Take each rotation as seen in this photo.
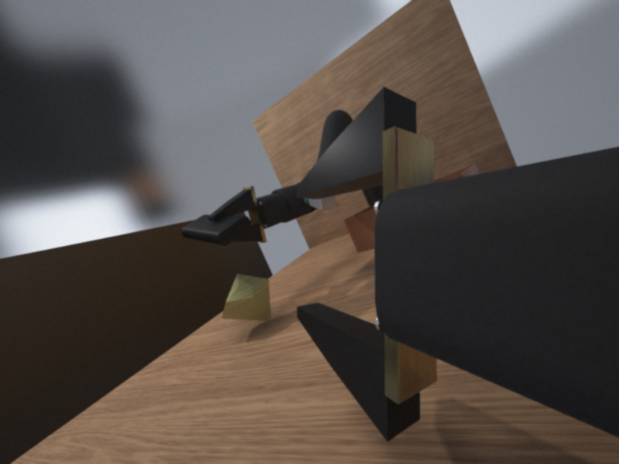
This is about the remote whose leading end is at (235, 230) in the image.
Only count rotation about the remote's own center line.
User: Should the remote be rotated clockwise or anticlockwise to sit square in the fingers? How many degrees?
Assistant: 16° clockwise
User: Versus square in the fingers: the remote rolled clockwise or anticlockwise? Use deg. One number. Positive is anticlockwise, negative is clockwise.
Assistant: 16
